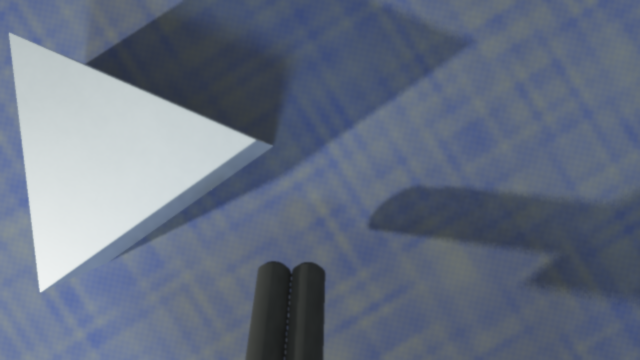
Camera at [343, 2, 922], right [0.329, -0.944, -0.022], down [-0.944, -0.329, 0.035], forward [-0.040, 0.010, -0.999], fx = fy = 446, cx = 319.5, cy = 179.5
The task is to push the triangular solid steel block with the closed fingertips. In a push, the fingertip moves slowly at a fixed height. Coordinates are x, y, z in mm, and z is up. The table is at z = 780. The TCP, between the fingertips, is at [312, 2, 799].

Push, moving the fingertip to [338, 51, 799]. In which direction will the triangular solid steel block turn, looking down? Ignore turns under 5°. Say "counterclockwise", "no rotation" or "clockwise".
counterclockwise

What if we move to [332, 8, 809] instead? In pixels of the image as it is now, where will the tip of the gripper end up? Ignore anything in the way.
[292, 198]

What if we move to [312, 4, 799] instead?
[285, 266]

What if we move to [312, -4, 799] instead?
[313, 276]

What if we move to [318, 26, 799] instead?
[216, 220]

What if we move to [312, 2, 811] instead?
[287, 279]
